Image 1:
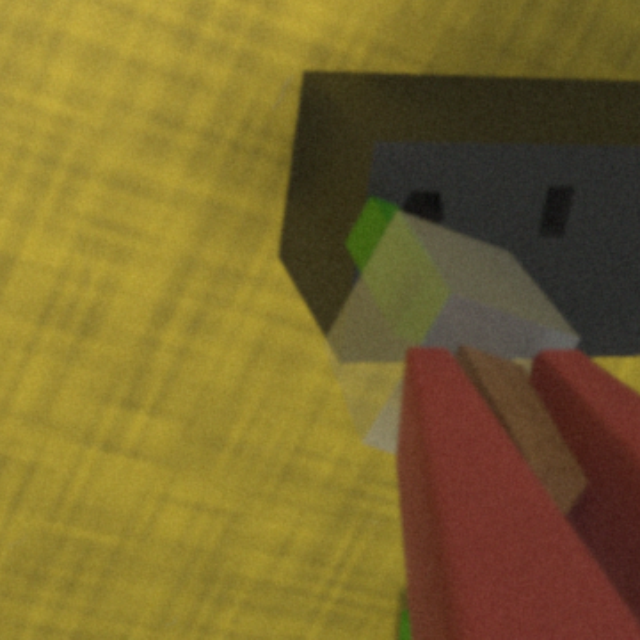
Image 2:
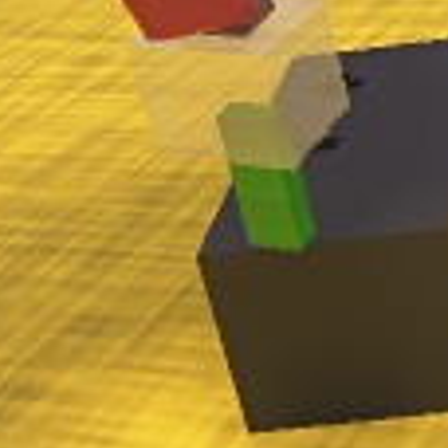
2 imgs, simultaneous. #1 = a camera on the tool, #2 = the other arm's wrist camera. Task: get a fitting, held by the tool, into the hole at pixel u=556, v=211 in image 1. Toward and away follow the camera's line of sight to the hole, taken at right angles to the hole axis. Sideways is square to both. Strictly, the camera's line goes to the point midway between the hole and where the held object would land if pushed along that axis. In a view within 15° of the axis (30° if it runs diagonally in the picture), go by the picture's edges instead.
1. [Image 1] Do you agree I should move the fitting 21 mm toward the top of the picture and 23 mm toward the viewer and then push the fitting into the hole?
No. That move goes the wrong way. Tilt the fitting's back end 5 deg toward the top of the picture and 2 deg away from the viewer, pivoting on its tip. Turn it 18 deg anticlockwise, as seen from its back end. Move the fitting 21 mm toward the top of the picture and 23 mm away from the viewer. Then slide it straight in.

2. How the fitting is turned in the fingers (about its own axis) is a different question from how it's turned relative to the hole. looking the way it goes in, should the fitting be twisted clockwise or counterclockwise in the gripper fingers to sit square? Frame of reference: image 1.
counterclockwise

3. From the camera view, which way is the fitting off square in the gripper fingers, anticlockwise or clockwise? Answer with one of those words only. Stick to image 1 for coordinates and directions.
clockwise
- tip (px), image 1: (370, 223)
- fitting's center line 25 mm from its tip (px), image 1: (430, 325)
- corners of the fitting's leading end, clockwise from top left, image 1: (370, 196), (394, 205), (370, 249), (346, 241)
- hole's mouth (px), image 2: (312, 145)
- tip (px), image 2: (283, 239)
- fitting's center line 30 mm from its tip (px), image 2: (238, 65)
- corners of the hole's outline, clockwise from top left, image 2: (289, 142), (341, 136), (336, 149), (283, 155)
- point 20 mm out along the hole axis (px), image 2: (284, 36)
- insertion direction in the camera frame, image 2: [0.14, 0.90, 0.42]
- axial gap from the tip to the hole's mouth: 1 mm
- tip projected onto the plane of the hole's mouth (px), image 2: (283, 242)
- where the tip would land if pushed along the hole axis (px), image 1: (369, 221)

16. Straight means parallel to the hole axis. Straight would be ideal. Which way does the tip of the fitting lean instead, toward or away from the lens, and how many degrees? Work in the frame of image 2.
Away from the lens, 6°
